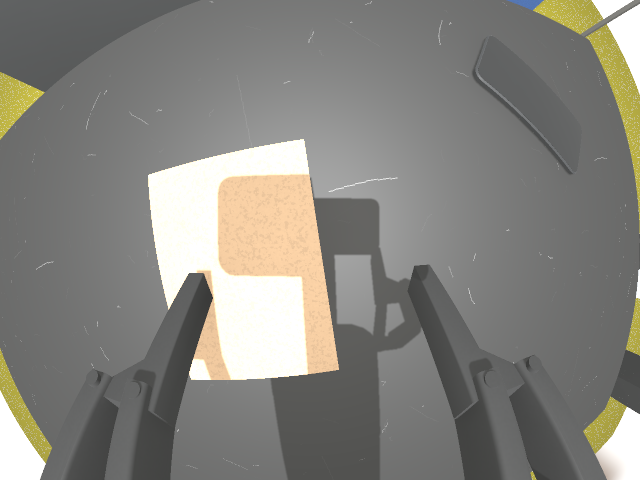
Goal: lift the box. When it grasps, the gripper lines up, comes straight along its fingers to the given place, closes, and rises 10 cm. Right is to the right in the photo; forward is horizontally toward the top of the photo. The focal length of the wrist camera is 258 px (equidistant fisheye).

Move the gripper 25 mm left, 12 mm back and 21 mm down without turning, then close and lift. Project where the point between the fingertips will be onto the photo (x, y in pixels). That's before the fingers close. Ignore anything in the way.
(253, 299)

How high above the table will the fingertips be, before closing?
68 mm

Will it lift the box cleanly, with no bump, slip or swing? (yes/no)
yes

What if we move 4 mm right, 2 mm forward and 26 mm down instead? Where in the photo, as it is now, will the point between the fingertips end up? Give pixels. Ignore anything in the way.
(319, 266)

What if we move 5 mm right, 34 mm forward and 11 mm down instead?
(322, 188)

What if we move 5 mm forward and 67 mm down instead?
(310, 249)

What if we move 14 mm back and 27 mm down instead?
(309, 300)
